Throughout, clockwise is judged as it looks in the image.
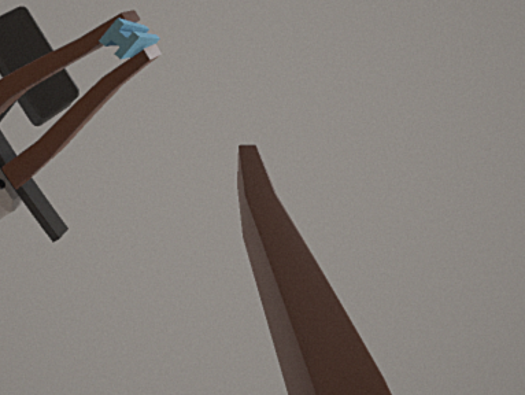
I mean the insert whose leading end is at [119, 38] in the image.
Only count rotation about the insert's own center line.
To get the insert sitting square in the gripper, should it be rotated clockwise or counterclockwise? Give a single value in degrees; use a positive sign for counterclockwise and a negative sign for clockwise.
-17.4
